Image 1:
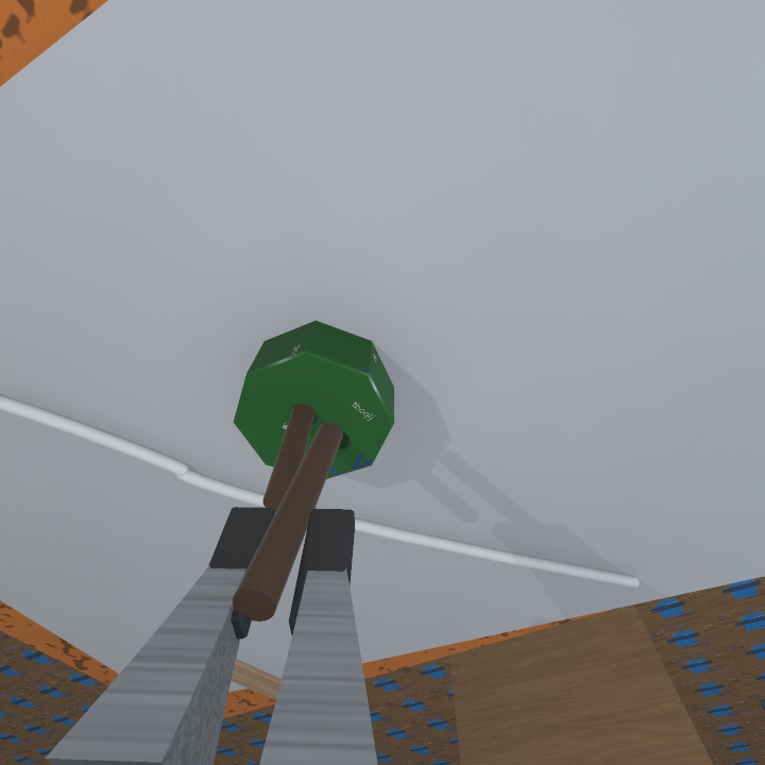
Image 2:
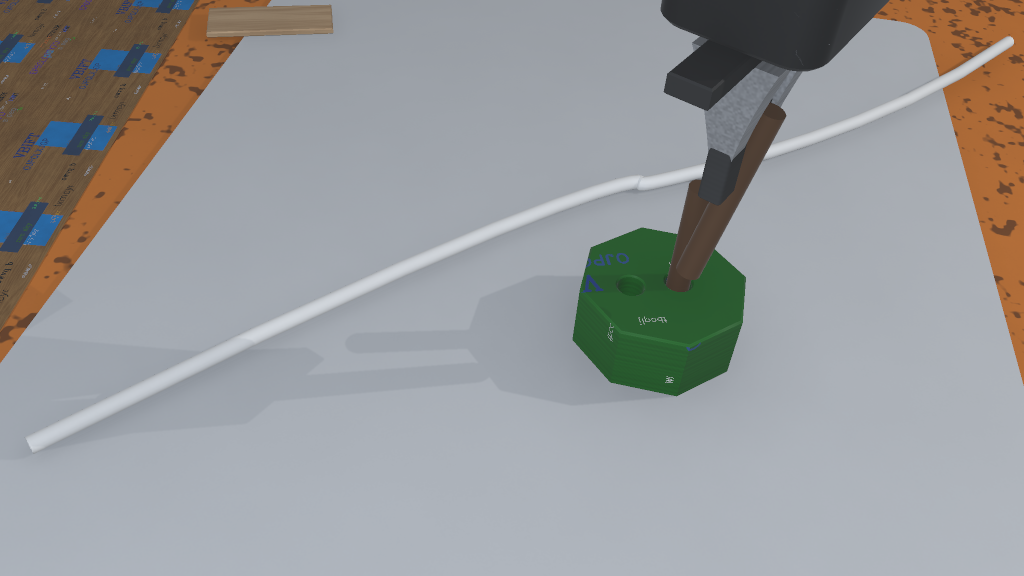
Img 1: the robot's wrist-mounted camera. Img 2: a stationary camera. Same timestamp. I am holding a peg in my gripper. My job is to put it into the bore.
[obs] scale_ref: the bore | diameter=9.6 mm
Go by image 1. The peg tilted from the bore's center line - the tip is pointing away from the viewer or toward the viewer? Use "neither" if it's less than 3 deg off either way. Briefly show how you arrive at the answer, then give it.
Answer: If it were straight, the peg would be seen about 40° from end-on
It's seen about 32° from end-on
Its back end leans 40 - 32 = 8° toward the viewer, so its tip points away from the viewer
=> away
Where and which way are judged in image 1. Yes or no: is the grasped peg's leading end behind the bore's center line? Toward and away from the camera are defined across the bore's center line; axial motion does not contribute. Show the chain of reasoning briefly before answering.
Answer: Image 1: tip at (330, 433), bore at (337, 441)
Image 2: tip at (688, 270), bore at (631, 285)
Let g be the gap along the axis, d the offset away from image 1's camera, and s the offset to the right in image 1
s ≈ -3.1 mm
In image 1 it looks -2.2 mm out along the axis: 0.65 g + 0.76 d + 0.01 s = -2.2
In image 2 it looks 17.2 mm across the axis (right is positive): -0.83 d - 0.56 s = 17.2
Solving: g = 18.4 mm, d = -18.6 mm
=> no
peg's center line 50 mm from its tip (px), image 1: (279, 547)
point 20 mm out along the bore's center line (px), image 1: (331, 479)
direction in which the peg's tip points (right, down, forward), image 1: [0.12, -0.39, 0.91]
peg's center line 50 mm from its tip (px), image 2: (751, 151)
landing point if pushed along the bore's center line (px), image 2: (678, 310)
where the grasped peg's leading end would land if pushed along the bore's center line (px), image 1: (336, 400)
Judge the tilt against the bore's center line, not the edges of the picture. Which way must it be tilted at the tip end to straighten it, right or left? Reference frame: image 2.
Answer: right
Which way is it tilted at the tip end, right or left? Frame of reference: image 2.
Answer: left
